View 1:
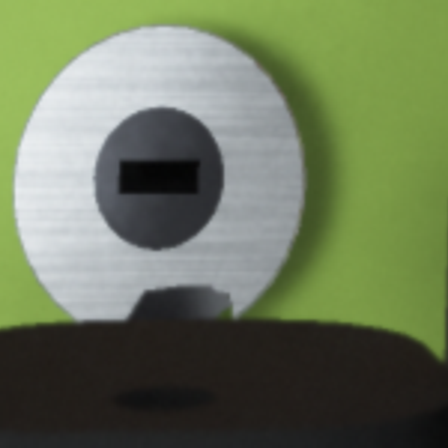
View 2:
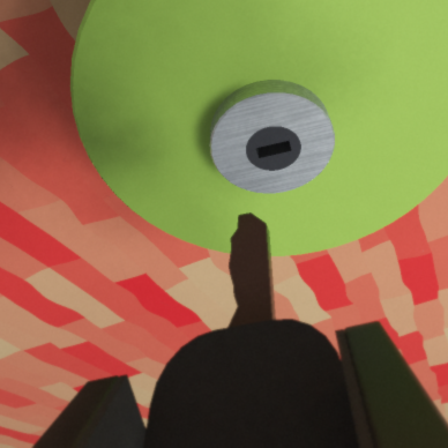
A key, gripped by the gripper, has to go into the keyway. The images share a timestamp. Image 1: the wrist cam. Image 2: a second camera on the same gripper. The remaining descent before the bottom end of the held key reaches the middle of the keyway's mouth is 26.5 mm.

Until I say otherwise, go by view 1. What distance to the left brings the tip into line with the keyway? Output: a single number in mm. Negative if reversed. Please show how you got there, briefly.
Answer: Tip at x=196, y=303, keyway at x=158, y=176
Gap along the axis ≈ 26.5 mm
Pushed straight in, it lands at x=215, y=253
Its miss has a component of 58.4 px to the right
Scale that way ≈ 9.87 px/mm
Offset = 58.4 / 9.87 = 5.9 mm
Answer: 5.9
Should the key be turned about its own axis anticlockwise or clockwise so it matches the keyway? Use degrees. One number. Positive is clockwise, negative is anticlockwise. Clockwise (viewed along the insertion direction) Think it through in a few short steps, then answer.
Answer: Across its tip, its midline runs from x=181, y=303 to x=211, y=303
Matched to the keyway, that would run from x=181, y=303 to x=211, y=303
So it's rolled about 0°
Answer: 0
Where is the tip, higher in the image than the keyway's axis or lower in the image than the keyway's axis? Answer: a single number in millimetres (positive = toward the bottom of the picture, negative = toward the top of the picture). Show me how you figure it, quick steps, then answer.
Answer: Tip at x=196, y=303, keyway at x=158, y=176
Gap along the axis ≈ 26.5 mm
Pushed straight in, it lands at x=215, y=253
Its miss has a component of 77.2 px toward the bottom of the picture
Scale that way ≈ 10.99 px/mm
Offset = 77.2 / 10.99 = 7.0 mm
Answer: 7.0
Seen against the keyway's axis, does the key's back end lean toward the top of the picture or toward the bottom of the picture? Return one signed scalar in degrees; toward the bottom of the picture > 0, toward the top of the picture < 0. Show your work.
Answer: Tip at x=196, y=303
30 mm back along its center line: x=175, y=397
If it were straight, that would be at x=151, y=428
The difference has a component of 30.7 px toward the top of the picture
At about 25.92 px/mm, that's 30.7 / 25.92 = 1.2 mm
Its back end leans asin(1.2 / 30) = 2° that way, so its tip points toward the bottom of the picture
Answer: -2
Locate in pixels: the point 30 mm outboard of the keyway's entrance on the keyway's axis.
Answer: x=115, y=203
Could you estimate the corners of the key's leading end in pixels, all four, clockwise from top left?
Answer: x=182, y=285, x=212, y=284, x=211, y=322, x=181, y=323
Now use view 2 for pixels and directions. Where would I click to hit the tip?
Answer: x=246, y=217
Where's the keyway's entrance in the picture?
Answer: x=273, y=149
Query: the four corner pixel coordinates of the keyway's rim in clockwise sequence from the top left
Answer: x=255, y=148, x=289, y=140, x=291, y=150, x=258, y=158
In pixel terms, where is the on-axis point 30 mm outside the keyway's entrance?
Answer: x=289, y=250
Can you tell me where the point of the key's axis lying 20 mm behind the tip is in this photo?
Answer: x=248, y=330
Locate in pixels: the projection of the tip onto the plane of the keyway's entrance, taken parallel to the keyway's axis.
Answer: x=242, y=131
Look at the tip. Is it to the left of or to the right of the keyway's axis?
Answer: left
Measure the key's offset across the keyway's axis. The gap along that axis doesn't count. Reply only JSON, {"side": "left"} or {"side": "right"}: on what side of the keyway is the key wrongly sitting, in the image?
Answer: {"side": "left"}
